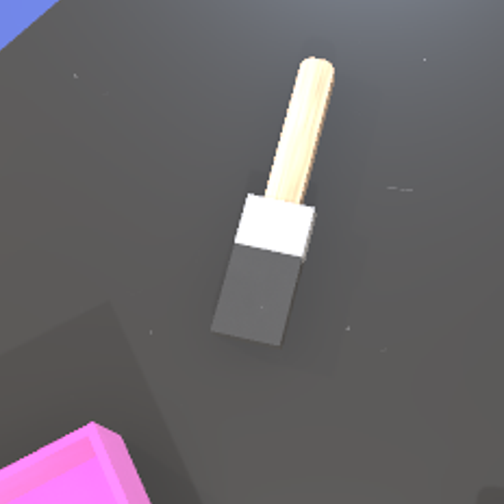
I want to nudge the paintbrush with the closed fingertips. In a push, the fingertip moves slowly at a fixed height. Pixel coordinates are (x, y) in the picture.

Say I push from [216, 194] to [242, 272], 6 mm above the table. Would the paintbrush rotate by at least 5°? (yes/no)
yes
